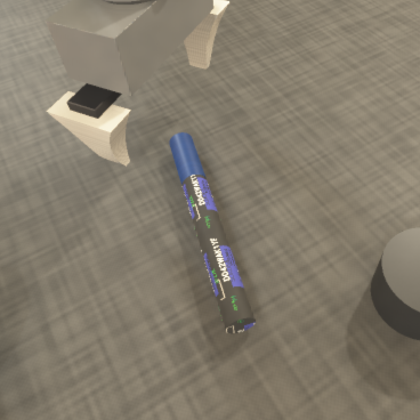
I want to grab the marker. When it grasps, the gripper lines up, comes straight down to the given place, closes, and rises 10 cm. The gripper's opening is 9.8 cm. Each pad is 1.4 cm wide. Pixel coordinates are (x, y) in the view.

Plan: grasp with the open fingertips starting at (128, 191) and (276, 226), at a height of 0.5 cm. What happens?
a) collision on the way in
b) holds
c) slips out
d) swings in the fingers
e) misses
b
